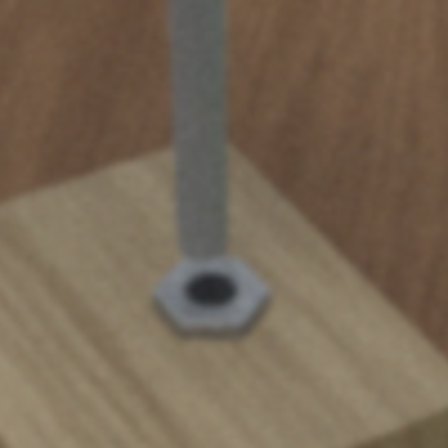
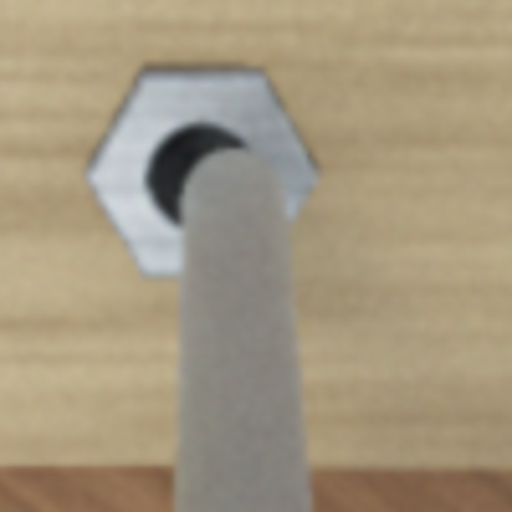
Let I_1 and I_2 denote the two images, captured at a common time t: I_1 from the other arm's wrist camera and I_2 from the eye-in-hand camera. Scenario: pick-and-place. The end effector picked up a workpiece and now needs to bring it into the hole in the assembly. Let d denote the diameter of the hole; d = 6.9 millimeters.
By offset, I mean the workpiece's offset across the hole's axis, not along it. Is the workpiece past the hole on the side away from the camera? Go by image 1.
Yes
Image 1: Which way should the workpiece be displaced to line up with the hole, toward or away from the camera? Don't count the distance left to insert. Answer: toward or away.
toward
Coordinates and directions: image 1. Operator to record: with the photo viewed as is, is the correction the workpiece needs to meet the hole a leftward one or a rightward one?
Rightward
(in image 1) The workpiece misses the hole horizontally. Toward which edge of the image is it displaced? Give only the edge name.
left
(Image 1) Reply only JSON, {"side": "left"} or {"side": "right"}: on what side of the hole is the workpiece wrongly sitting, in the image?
{"side": "left"}
